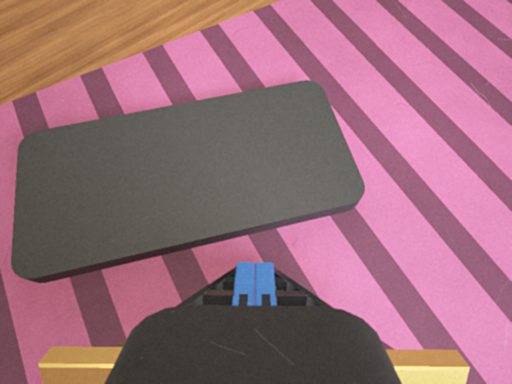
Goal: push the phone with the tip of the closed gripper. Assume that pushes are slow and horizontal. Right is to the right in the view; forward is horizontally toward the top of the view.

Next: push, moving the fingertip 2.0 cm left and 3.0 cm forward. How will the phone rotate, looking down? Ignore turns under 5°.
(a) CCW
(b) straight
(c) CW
b
